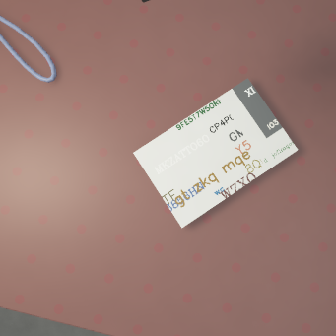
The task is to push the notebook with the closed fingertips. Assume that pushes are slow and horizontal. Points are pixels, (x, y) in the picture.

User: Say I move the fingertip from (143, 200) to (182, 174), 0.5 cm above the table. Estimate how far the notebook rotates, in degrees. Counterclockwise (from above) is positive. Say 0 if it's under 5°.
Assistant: 0
